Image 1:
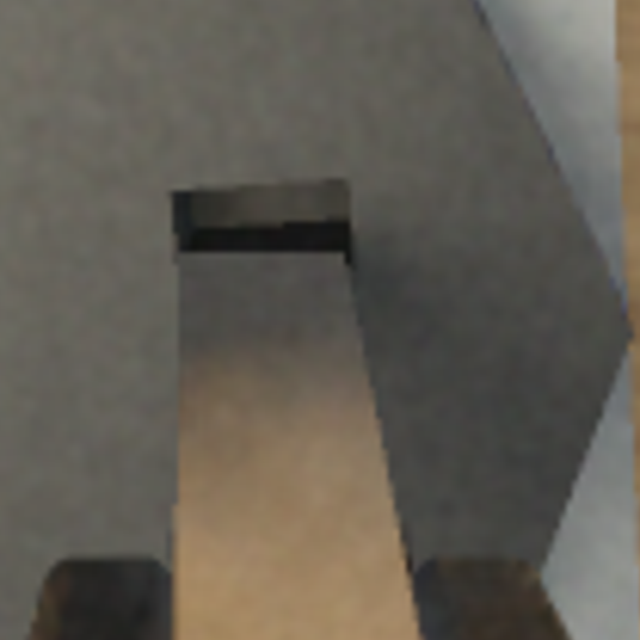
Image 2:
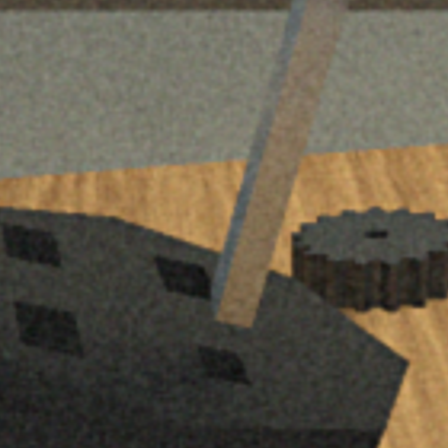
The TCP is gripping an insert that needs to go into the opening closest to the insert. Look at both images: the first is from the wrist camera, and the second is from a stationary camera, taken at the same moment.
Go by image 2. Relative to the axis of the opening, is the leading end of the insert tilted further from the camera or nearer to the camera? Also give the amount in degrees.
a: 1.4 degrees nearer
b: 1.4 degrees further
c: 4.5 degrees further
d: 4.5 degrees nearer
c
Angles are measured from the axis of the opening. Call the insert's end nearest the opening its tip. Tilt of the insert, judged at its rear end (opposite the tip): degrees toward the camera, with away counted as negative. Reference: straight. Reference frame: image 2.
4.5°
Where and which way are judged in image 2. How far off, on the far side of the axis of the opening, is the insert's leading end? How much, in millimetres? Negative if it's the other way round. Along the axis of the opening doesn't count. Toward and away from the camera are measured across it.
-0.6
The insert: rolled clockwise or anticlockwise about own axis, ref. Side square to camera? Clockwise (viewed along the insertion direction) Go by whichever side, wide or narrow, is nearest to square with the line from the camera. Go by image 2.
Anticlockwise
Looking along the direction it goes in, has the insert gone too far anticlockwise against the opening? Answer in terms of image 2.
No
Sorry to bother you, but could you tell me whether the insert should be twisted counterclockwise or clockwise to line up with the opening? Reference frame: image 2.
Counterclockwise
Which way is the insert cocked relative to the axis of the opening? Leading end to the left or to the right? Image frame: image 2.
Right
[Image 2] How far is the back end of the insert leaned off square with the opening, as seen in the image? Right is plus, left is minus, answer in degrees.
-2.0°
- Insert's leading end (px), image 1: (260,288)
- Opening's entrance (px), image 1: (262,231)
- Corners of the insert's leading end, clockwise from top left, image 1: (178,251), (343,251), (341,324), (178,324)
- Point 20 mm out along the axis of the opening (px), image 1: (251,301)
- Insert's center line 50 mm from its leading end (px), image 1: (286,575)
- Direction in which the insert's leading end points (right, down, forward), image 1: [0.00, -0.33, 0.94]
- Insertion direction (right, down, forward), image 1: [0.07, -0.28, 0.96]
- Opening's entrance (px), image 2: (223,364)
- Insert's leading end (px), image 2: (230,308)
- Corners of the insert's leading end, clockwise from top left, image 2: (210,289), (245,296), (251,327), (215,320)
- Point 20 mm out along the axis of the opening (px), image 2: (261,251)
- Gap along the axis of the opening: 9.7 mm
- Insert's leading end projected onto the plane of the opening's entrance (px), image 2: (212,362)
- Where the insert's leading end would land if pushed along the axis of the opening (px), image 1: (265,254)
